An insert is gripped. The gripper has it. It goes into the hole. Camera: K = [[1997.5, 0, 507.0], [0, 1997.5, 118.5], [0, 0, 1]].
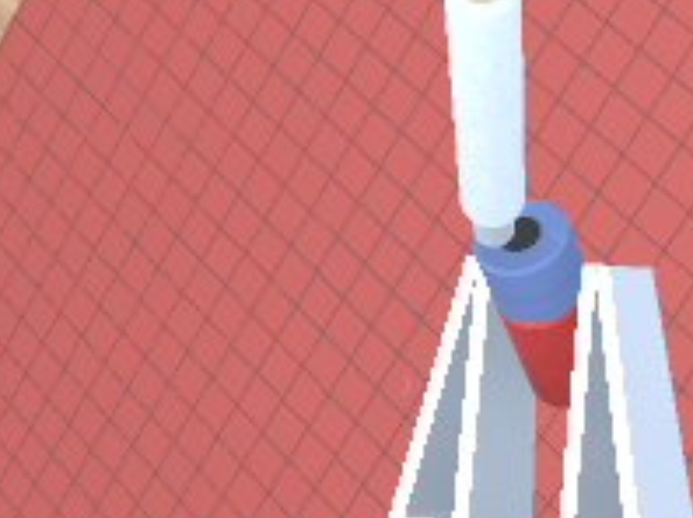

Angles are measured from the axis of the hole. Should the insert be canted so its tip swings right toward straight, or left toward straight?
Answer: Right
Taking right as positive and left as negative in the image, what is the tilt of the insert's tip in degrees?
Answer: -9°
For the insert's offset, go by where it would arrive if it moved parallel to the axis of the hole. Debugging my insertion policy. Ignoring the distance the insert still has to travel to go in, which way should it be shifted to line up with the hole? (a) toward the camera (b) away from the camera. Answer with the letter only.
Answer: a
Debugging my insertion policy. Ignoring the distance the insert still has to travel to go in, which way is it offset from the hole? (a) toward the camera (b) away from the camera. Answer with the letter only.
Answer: b
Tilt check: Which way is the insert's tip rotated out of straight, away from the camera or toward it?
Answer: The tip is rotated 20° away from the camera.
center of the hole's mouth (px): [519, 234]
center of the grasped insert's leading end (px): [494, 229]
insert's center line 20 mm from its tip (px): [489, 136]
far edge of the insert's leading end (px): [487, 211]
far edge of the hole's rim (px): [513, 219]
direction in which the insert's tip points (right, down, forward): [0.01, 0.48, 0.88]
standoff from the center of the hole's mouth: 1.2 mm
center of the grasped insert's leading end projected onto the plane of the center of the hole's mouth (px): [497, 237]
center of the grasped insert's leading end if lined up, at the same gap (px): [516, 226]
